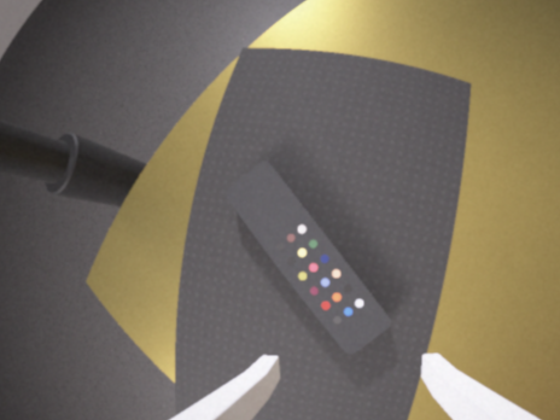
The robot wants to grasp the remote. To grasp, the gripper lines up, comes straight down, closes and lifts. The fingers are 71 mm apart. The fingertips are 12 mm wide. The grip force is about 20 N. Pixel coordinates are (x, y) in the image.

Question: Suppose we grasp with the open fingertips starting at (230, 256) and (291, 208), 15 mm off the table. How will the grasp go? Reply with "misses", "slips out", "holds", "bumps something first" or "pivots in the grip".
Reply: bumps something first
